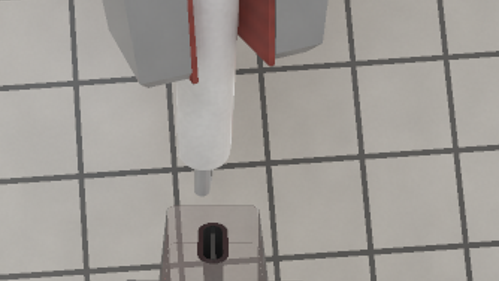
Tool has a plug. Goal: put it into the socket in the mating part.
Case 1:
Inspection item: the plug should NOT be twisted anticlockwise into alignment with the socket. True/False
False
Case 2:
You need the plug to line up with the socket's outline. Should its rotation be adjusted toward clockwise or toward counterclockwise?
It should be adjusted toward counterclockwise.
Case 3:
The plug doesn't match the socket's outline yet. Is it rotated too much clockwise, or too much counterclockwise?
It's rotated too much clockwise.
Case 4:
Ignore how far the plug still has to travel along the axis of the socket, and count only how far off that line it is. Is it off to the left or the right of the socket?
left
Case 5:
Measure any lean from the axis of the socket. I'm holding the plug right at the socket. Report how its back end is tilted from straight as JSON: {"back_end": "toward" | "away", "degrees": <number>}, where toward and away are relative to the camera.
{"back_end": "toward", "degrees": 18}
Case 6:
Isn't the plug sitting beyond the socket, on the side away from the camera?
Yes
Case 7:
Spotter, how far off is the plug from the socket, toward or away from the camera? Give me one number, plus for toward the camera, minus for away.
-4.8 mm
